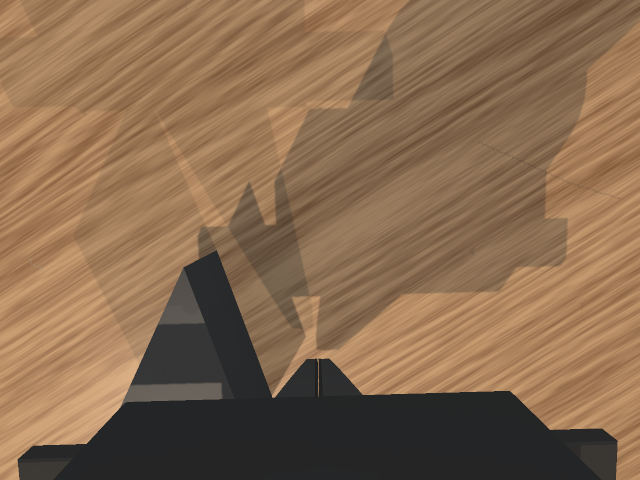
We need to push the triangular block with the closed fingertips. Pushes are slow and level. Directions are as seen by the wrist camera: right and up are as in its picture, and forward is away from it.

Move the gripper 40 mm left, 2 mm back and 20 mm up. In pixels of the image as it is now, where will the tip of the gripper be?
(206, 313)

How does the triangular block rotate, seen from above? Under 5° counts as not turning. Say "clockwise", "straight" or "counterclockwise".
counterclockwise
